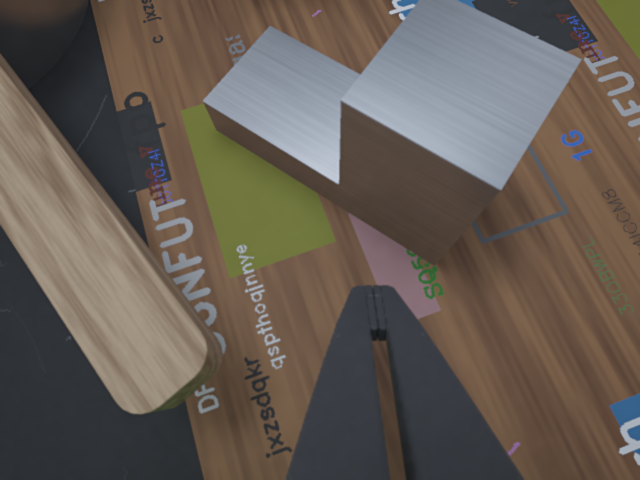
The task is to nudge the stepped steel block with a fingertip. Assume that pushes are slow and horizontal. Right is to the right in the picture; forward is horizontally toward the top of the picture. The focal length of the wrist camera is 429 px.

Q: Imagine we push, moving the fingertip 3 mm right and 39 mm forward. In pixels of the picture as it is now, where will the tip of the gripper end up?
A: (377, 154)

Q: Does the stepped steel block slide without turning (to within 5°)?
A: Yes.
